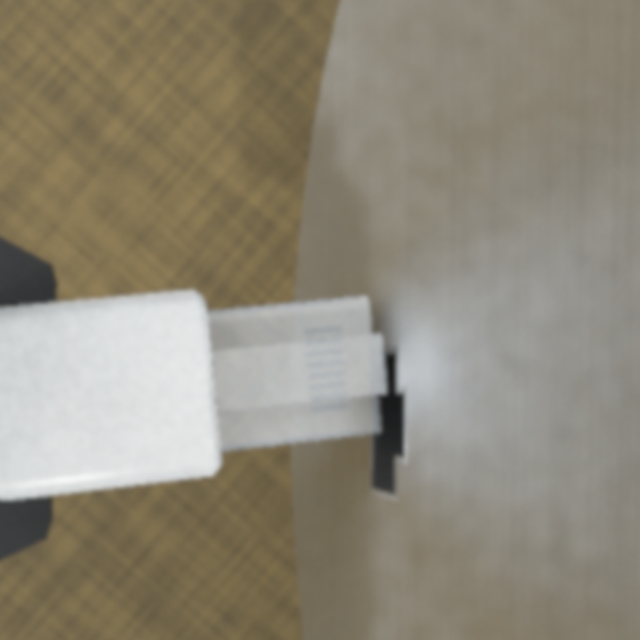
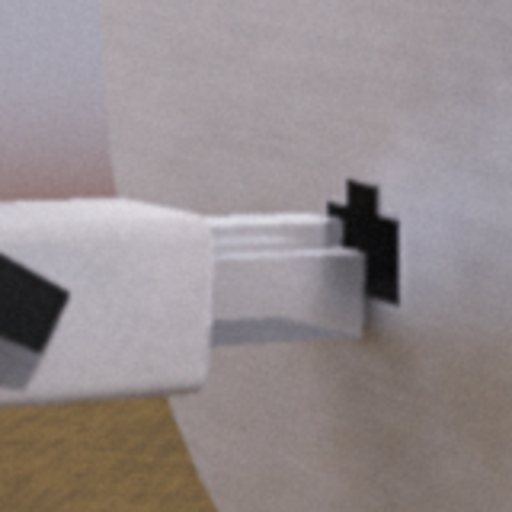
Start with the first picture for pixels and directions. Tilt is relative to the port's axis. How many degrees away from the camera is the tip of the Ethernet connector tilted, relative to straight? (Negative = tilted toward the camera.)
4°
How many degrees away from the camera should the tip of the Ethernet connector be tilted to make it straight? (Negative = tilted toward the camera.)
-4°
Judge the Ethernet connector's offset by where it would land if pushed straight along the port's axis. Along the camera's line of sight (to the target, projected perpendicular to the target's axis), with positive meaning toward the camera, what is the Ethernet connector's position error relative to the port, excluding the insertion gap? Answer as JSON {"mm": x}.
{"mm": -3}
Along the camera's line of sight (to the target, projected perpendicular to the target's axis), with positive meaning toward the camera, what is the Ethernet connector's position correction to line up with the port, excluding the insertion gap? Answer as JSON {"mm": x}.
{"mm": 3}
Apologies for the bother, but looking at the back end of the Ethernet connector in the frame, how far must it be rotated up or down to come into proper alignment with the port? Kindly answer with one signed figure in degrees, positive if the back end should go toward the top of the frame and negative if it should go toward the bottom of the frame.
+6°
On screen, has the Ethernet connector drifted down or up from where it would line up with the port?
Up
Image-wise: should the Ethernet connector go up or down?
Down
